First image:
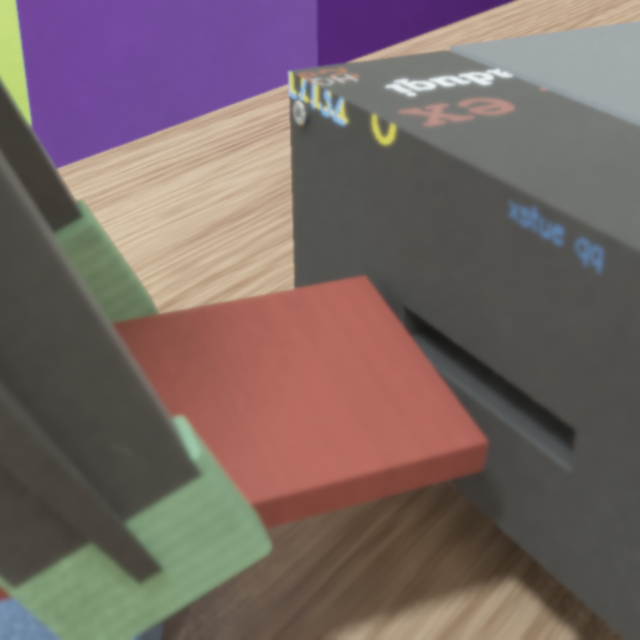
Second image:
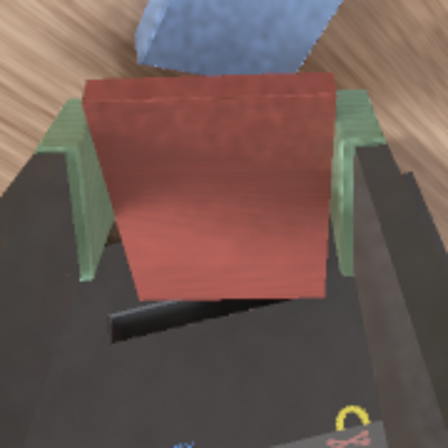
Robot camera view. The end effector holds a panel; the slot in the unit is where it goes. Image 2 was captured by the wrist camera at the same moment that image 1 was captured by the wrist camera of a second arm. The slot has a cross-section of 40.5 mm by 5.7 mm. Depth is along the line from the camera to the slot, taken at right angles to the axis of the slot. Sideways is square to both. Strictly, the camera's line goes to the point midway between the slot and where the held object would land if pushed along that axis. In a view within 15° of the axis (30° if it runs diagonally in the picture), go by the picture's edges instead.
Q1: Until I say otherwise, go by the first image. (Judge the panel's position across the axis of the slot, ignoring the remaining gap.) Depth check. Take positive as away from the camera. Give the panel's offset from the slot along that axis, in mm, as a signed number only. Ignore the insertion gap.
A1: +6.8
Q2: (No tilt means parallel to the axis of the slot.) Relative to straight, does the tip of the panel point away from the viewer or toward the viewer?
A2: toward
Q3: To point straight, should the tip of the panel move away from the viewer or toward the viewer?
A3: away
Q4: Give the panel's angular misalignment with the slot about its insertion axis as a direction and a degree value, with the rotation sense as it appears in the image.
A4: clockwise 10 deg
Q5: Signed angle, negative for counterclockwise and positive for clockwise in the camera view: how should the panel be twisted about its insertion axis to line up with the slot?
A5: -10°
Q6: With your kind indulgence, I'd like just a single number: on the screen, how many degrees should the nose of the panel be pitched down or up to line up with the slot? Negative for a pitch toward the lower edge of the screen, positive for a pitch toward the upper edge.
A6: +3°
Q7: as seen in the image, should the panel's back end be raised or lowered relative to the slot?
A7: it should be lowered.
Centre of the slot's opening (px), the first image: [478, 380]
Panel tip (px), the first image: [420, 365]
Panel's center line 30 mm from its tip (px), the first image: [216, 411]
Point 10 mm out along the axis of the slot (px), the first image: [417, 399]
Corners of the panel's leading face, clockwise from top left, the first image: [366, 275], [489, 441], [484, 469], [364, 302]
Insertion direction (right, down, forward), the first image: [0.84, -0.22, 0.50]
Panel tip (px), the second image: [231, 288]
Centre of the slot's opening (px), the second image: [199, 307]
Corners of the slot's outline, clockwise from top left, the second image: [110, 316], [285, 274], [291, 297], [111, 341]
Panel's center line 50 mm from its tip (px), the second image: [215, 145]
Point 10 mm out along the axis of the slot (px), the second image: [190, 286]
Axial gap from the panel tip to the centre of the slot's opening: 4.3 mm
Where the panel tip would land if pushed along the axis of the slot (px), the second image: [234, 297]
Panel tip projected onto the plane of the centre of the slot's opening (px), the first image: [445, 358]
